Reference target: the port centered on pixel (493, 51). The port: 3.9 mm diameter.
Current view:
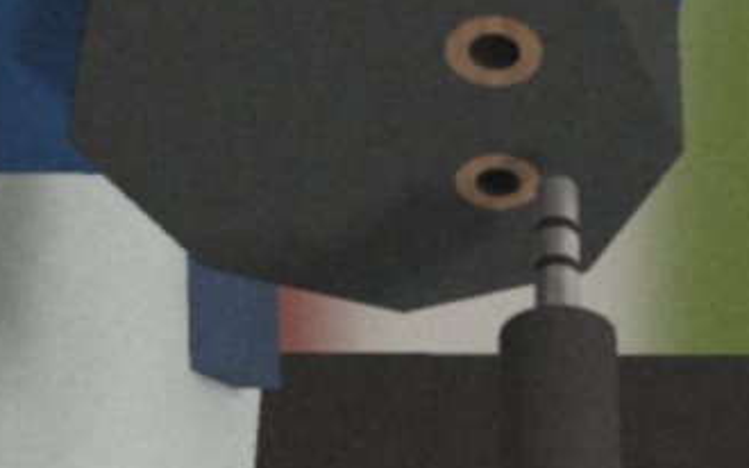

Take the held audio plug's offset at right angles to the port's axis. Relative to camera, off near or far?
Far
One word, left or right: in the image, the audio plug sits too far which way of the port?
right
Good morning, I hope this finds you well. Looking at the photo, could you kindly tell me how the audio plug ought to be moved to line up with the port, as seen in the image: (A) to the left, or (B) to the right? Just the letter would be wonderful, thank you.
A
